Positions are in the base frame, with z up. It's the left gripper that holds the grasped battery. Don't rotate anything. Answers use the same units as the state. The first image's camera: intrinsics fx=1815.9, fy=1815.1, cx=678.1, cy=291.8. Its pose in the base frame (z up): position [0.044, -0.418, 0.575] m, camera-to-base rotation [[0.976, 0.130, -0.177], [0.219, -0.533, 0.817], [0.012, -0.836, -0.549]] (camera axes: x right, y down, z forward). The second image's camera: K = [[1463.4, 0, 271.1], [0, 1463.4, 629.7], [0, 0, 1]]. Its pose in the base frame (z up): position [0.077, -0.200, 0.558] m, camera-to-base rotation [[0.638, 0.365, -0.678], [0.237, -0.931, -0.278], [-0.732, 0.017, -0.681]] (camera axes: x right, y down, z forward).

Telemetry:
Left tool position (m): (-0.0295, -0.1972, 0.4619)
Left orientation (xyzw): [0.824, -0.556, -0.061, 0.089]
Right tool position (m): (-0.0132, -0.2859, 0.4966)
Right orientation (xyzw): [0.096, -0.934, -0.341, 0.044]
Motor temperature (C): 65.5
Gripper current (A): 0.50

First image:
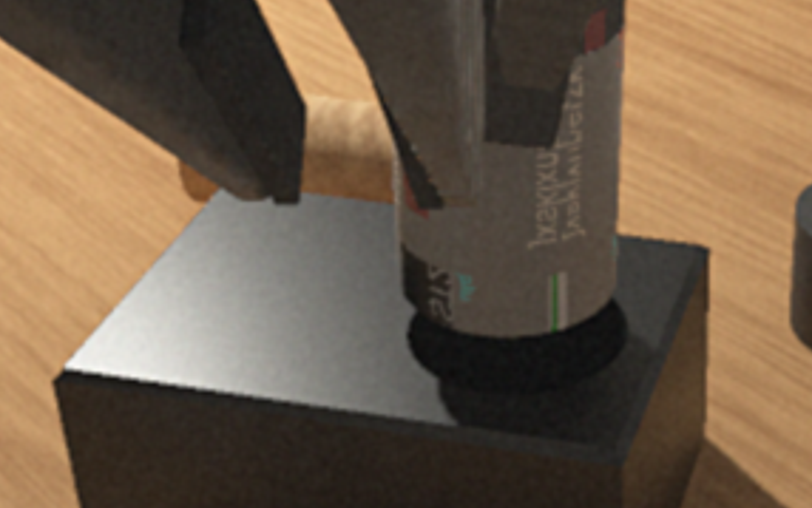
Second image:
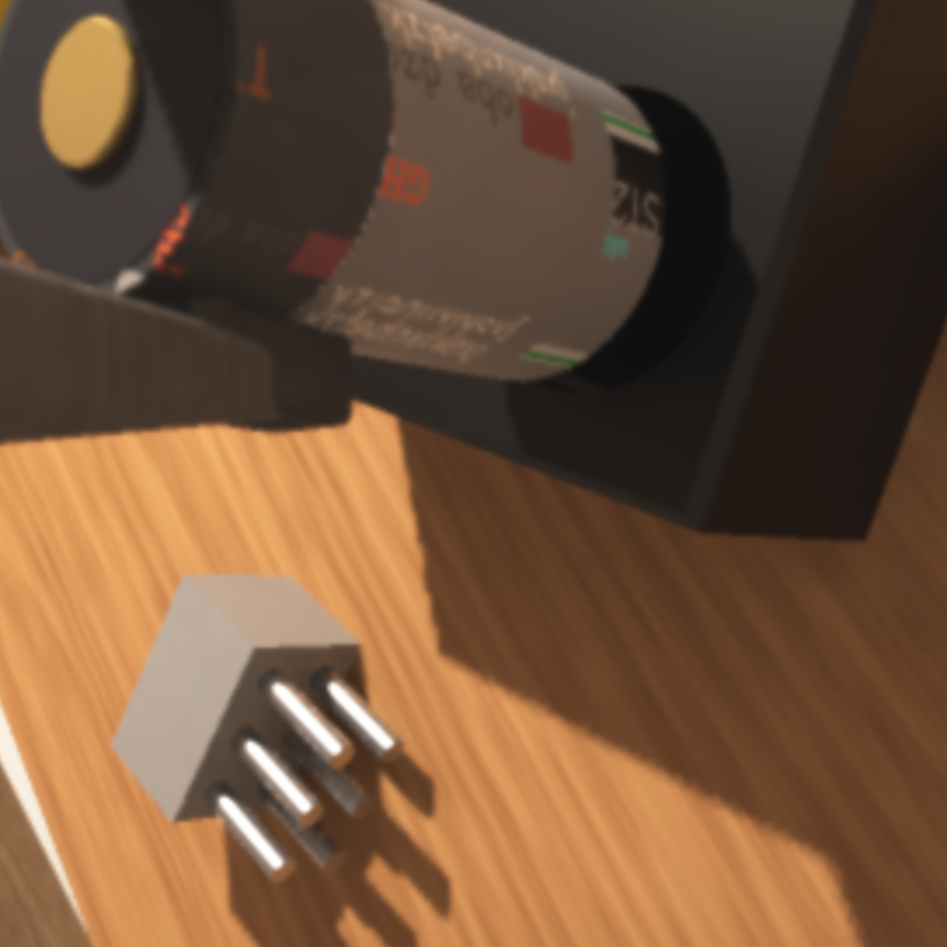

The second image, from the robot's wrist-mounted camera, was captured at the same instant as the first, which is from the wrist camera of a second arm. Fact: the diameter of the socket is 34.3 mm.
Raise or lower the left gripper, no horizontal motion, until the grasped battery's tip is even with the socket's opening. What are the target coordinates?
(-0.0295, -0.1972, 0.4520)

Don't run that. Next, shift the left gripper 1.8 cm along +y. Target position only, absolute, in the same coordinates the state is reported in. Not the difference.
(-0.0295, -0.1792, 0.4619)
